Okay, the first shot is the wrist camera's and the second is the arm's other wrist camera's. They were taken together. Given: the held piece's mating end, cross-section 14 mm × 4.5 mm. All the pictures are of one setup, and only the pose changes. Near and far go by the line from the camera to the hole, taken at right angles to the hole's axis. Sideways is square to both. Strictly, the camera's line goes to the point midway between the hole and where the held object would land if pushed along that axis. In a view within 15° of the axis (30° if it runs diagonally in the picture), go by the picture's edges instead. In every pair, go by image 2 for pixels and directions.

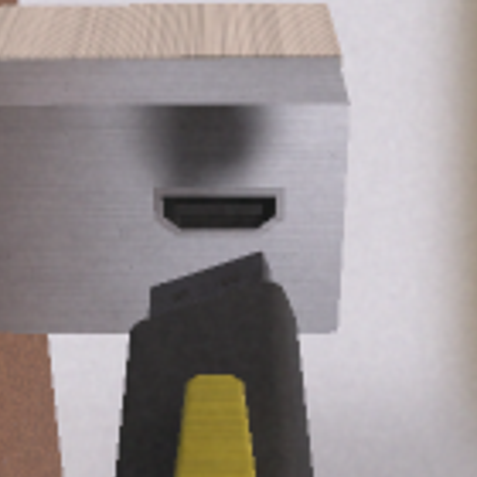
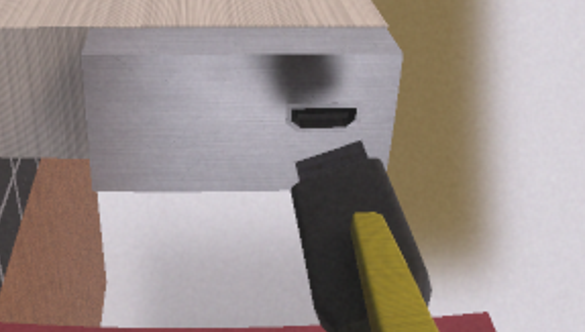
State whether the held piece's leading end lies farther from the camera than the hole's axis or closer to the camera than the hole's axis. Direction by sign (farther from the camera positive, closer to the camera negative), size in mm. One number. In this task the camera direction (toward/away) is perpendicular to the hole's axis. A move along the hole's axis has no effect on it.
1.1
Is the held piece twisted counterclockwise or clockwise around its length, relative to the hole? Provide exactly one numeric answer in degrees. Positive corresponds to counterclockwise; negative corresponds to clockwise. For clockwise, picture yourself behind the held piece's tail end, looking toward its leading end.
21

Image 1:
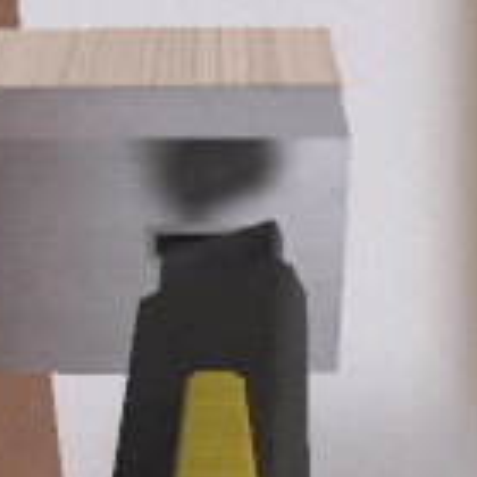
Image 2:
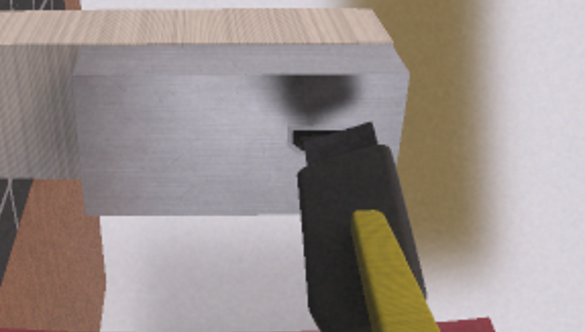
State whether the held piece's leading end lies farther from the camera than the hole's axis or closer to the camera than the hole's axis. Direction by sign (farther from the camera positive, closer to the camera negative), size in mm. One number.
-3.5
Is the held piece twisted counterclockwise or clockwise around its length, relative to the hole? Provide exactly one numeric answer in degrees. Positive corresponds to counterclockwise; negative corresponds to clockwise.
23

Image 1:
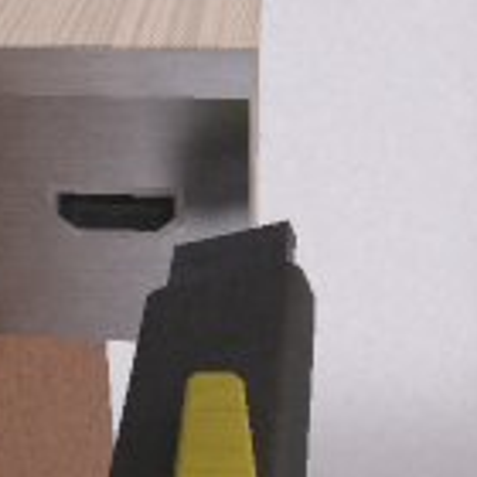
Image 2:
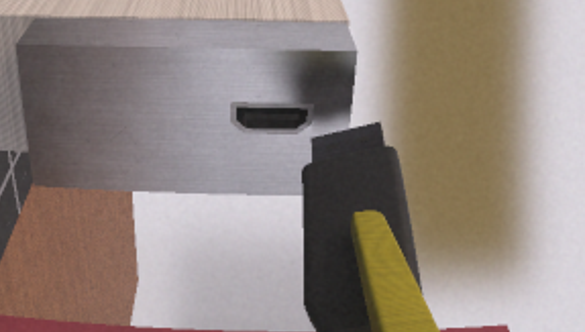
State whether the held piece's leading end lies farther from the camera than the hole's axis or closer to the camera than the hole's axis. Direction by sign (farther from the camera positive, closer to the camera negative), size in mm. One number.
4.0
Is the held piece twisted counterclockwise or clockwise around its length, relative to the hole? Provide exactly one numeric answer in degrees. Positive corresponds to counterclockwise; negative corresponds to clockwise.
20

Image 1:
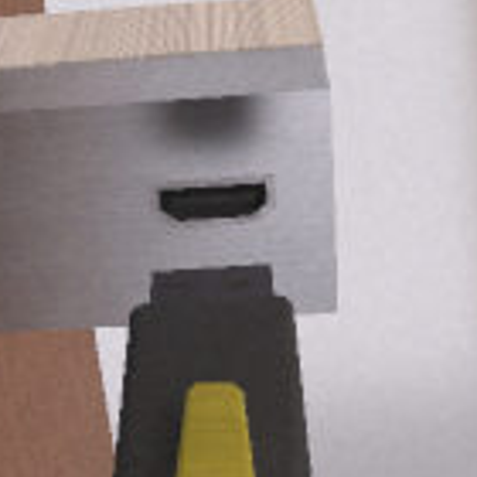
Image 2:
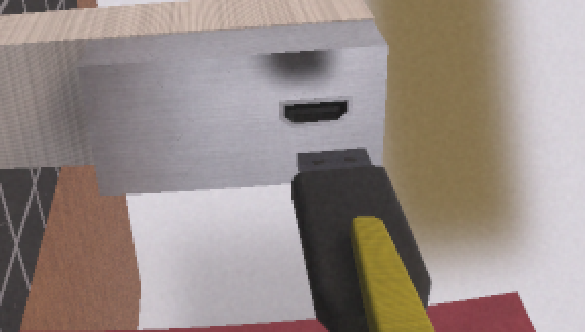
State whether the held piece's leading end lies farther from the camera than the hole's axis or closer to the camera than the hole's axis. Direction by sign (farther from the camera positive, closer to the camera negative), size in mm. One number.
-0.1
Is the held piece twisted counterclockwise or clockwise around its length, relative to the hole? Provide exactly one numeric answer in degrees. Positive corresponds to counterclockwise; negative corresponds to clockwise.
0
